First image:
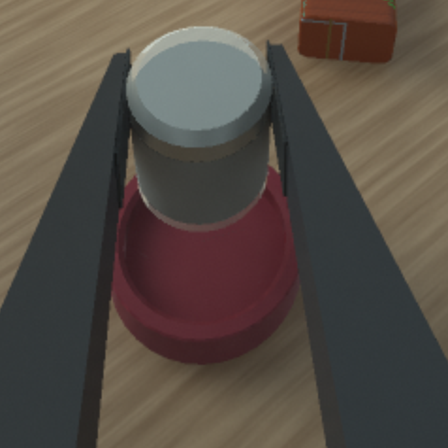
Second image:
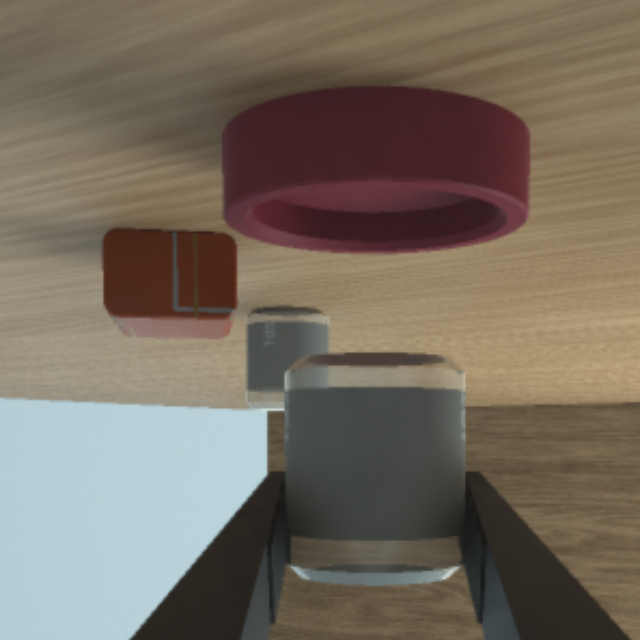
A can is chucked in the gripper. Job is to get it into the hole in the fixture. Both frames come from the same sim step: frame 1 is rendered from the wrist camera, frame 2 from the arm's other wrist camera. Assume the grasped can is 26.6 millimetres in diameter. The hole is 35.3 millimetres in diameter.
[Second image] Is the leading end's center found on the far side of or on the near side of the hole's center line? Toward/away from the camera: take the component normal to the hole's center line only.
far side
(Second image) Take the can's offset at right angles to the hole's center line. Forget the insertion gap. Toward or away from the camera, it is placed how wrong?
Too far away from the camera
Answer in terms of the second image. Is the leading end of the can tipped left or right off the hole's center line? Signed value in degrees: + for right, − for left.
0
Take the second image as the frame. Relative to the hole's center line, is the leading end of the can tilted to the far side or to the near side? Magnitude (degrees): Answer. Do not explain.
0 deg
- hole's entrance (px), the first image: (205, 232)
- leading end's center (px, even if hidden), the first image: (203, 173)
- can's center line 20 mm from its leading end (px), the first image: (201, 114)
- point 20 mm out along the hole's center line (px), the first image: (203, 181)
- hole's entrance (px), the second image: (375, 223)
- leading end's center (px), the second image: (375, 359)
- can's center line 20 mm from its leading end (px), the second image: (375, 495)
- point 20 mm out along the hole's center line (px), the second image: (375, 363)
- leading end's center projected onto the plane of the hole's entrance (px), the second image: (375, 227)
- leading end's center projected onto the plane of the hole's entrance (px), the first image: (205, 222)
